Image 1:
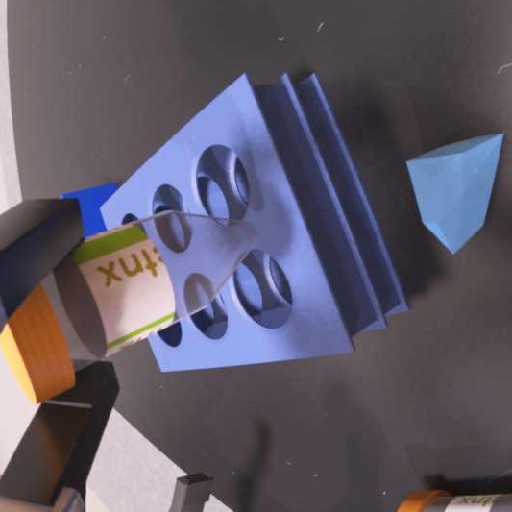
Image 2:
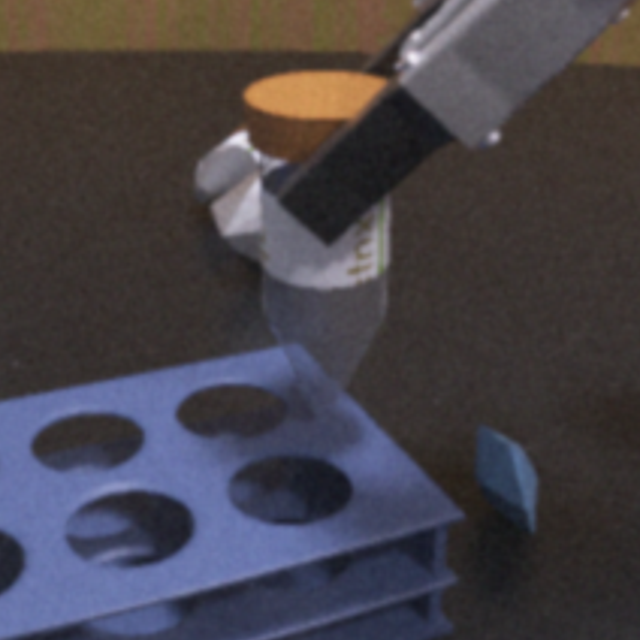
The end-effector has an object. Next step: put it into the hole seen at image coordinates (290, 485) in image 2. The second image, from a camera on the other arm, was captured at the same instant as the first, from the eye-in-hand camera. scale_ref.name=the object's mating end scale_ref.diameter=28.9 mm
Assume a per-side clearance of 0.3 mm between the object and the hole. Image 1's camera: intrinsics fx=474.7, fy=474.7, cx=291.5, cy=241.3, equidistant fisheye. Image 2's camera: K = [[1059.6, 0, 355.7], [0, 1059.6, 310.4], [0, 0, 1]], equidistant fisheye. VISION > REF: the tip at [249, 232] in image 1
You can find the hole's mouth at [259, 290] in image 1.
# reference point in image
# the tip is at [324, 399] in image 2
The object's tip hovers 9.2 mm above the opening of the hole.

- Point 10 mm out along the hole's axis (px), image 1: [238, 299]
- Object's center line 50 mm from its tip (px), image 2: [324, 214]
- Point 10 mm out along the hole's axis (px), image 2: [289, 449]
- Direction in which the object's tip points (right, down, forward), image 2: [-0.02, 0.88, 0.48]
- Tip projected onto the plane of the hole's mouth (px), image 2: [323, 431]
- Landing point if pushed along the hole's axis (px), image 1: [270, 226]

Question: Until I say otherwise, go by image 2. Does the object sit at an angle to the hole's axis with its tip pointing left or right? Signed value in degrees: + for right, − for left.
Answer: 1

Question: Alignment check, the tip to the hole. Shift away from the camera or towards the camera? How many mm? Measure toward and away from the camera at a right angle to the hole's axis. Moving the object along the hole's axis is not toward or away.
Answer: Towards, 24 mm

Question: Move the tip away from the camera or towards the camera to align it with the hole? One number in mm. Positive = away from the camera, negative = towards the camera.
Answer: -24

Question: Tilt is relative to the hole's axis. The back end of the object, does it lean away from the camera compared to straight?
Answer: No

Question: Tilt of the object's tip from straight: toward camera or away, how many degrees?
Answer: Away, 3°

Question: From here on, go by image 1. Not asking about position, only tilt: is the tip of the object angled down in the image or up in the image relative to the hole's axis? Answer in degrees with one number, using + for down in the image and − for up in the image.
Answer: -3

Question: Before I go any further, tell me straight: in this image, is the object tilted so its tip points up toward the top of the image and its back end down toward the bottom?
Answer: Yes
